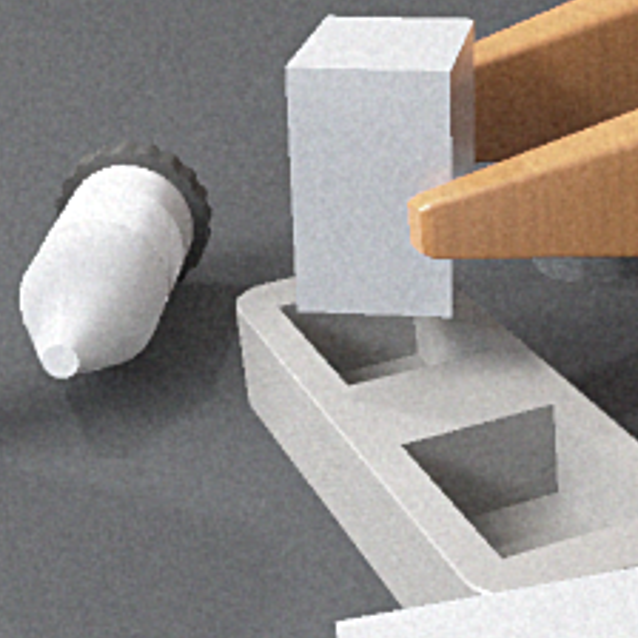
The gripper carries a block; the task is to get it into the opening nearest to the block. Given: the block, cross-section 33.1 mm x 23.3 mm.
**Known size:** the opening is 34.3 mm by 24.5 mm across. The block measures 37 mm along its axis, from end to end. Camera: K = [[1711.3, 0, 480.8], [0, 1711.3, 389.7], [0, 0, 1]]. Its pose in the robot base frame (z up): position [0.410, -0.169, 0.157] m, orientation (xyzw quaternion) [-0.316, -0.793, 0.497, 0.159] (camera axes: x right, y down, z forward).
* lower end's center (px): (390, 275)
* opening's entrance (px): (381, 327)
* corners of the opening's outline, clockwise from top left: (277, 306), (410, 275), (493, 349), (348, 386)
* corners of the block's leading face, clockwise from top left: (335, 237), (474, 242), (452, 317), (297, 311)
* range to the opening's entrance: 28.1 cm
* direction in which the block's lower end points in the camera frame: [0.00, 0.91, 0.42]
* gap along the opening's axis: 11.5 mm
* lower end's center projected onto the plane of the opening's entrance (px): (396, 340)

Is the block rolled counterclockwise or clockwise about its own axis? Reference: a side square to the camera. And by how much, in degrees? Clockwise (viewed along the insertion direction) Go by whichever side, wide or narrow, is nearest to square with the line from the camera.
9° clockwise

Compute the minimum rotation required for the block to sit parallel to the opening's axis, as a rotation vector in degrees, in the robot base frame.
[0, 4, 0]

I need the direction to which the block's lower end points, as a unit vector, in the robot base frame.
[0.08, -0.01, -1.00]

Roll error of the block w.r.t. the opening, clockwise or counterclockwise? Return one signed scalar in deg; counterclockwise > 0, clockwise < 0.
-30

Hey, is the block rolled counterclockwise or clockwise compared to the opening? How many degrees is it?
30° clockwise

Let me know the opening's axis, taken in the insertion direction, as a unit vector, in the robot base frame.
[0.00, 0.00, -1.00]

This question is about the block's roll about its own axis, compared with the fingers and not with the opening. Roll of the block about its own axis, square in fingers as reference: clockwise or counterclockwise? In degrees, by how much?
30° clockwise

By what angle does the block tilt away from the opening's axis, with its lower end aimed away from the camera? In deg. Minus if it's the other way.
-2

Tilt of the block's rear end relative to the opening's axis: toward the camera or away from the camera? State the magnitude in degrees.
2° away

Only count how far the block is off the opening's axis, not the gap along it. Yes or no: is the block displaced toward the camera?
Yes

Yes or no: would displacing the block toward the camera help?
No

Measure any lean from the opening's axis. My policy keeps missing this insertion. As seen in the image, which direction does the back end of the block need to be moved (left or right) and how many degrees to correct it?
Left, 4 degrees

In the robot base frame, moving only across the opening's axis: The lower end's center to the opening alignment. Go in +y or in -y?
-y

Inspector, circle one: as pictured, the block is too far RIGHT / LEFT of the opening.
Right
